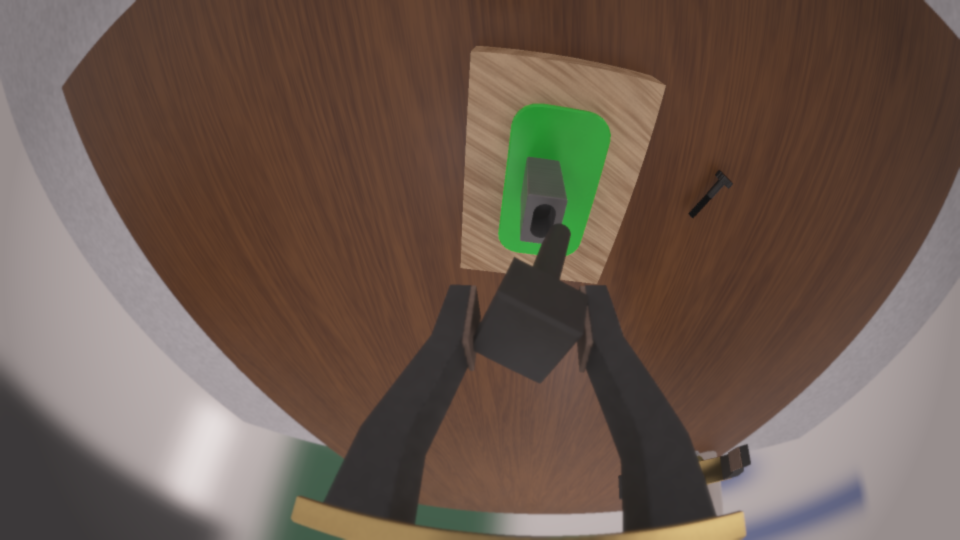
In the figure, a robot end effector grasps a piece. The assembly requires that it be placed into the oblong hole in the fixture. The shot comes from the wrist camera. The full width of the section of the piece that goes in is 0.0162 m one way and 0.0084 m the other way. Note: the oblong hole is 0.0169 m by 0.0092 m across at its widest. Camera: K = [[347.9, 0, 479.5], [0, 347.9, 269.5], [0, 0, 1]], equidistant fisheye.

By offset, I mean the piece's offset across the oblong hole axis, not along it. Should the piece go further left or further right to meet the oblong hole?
left

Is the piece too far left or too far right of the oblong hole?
right

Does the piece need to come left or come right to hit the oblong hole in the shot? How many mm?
Left, 4.2 mm

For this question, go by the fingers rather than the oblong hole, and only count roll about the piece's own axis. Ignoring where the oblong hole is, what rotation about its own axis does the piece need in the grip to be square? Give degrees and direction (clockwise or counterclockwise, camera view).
24° counterclockwise

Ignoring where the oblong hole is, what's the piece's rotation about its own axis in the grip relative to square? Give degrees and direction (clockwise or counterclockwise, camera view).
24° clockwise

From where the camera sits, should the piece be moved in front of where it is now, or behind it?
in front

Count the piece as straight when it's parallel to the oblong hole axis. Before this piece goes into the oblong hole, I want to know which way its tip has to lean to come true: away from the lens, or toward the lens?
Toward the lens

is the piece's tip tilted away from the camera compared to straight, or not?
yes

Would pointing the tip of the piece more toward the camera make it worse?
No

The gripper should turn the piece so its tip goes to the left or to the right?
So the tip goes to the left.

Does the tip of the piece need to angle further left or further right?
Further left

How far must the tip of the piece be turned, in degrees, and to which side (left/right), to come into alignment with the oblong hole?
11 degrees, left

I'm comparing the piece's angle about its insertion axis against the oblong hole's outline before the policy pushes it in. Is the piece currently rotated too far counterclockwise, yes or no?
No.

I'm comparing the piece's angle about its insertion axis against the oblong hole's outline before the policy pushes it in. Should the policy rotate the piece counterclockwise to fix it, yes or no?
Yes.

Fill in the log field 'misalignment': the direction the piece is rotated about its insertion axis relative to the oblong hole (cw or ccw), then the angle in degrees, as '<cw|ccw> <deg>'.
cw 14
